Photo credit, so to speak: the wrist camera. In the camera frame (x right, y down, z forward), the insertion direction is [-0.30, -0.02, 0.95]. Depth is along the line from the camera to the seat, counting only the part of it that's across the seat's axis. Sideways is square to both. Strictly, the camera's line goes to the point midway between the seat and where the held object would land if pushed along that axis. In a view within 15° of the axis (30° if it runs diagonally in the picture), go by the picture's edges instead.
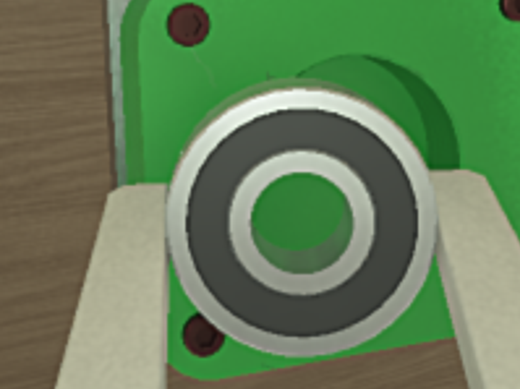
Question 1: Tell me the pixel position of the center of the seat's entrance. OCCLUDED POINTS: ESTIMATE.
[358, 174]

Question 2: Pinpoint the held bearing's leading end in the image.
[296, 203]

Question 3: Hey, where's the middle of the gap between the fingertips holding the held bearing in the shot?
[295, 189]

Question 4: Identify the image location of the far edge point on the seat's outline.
[451, 218]

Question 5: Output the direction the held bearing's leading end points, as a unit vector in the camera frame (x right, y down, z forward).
[0.01, -0.04, 1.00]

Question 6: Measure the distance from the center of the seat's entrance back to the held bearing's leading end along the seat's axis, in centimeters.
0.68 cm

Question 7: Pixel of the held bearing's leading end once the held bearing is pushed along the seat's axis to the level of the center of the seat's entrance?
[273, 190]

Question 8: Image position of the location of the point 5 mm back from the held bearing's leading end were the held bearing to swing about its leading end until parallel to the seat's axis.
[314, 213]

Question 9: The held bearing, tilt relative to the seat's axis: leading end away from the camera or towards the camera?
away

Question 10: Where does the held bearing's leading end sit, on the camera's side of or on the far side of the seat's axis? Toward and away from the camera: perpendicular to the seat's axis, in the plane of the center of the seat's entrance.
camera's side

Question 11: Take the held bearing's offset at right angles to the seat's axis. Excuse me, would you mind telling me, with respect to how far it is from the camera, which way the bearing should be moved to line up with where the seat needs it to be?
Farther from the camera

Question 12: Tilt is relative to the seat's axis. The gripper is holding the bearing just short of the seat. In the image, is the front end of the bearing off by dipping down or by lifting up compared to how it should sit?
up

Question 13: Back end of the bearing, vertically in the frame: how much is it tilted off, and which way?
9°, down
